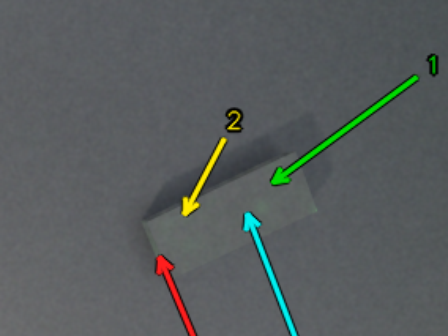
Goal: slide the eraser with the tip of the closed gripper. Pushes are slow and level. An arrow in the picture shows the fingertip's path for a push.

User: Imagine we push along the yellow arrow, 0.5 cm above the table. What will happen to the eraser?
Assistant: It slides, and turns counterclockwise by about 10° (seen from above).

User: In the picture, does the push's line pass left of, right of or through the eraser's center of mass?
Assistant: Left of it

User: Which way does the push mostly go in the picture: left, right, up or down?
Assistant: down

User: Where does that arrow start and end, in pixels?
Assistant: From (223, 139) to (185, 213)
